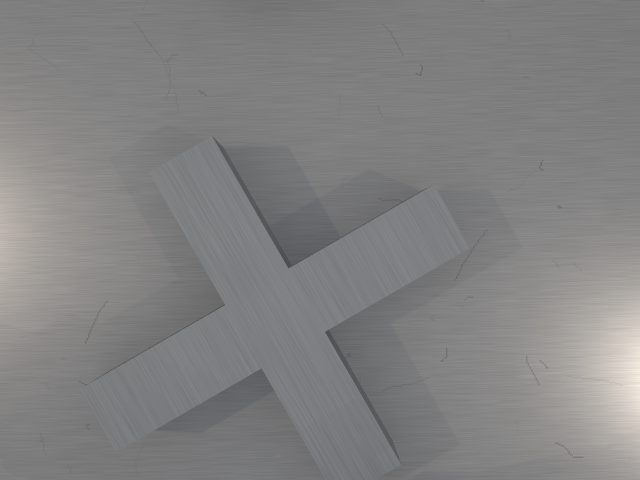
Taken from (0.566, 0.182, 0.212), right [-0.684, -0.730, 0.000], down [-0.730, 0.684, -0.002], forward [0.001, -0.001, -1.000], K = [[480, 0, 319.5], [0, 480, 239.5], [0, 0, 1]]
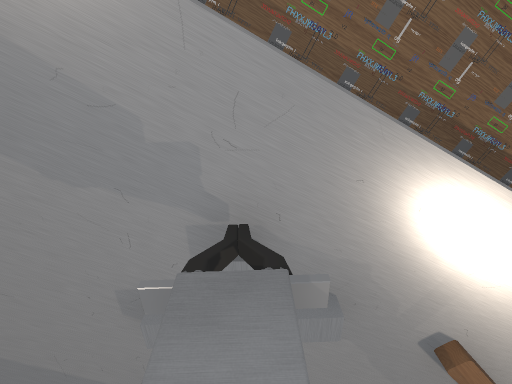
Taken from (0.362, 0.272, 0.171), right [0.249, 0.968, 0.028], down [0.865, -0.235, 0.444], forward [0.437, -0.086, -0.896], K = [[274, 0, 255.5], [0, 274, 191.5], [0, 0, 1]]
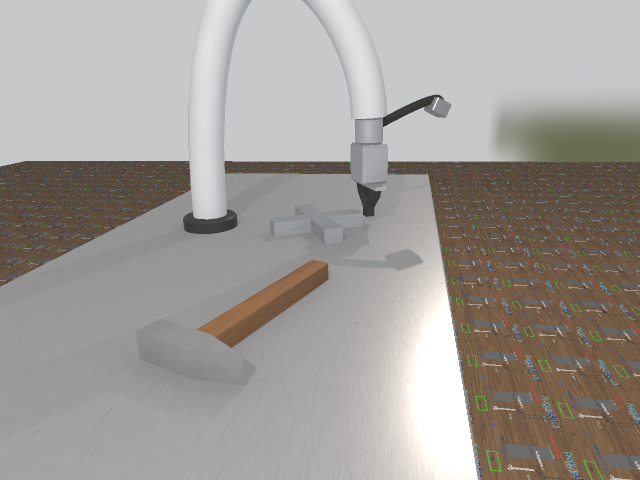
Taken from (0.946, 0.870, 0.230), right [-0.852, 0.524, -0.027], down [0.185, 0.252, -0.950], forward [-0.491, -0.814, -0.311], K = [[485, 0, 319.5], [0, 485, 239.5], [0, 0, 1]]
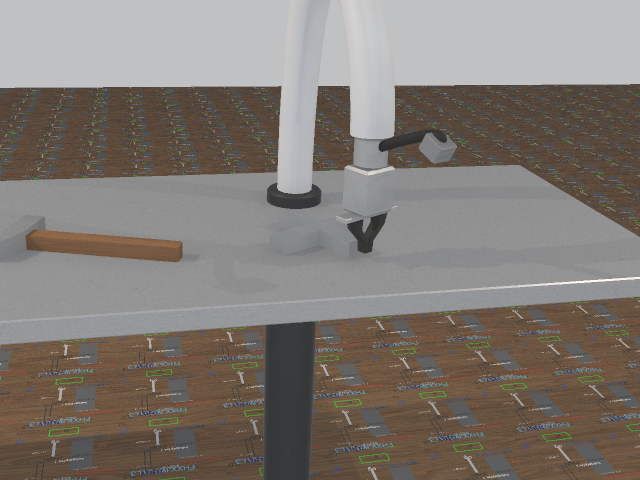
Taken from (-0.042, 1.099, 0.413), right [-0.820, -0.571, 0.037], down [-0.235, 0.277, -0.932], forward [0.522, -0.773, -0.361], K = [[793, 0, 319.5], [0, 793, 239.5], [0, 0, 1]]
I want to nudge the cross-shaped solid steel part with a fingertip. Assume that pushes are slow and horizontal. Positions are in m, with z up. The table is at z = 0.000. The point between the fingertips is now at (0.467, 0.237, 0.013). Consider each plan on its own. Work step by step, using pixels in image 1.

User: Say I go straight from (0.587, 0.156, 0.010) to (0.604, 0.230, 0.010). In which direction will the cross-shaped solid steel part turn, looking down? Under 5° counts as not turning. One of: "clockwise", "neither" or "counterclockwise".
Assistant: Center of mass: (277, 314)
Path: (331, 163) to (175, 253)
Looking along the push, its line passes 0.043 m right of the center of mass.
Pushing on the right turns it counterclockwise.
Answer: counterclockwise

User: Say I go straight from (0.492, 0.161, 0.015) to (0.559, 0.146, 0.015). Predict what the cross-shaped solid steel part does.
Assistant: Center of mass: (277, 314)
Path: (479, 338) to (396, 193)
Looking along the push, its line passes 0.067 m right of the center of mass.
Pushing on the right turns it counterclockwise.
Answer: It slides, and turns counterclockwise by about 25° (seen from above).

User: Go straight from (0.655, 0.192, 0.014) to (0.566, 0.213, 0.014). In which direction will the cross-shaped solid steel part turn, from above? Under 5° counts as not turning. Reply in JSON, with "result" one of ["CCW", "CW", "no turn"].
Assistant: Center of mass: (277, 314)
Path: (155, 100) to (266, 293)
Looking along the push, its line passes 0.001 m left of the center of mass.
That leaves almost no lever to turn it.
Answer: {"result": "no turn"}

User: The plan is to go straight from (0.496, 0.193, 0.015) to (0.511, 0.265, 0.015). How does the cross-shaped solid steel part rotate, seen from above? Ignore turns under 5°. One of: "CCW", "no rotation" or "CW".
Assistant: Center of mass: (277, 314)
Path: (417, 384) to (264, 478)
Looking along the push, its line passes 0.054 m left of the center of mass.
Pushing on the left turns it clockwise.
Answer: CW
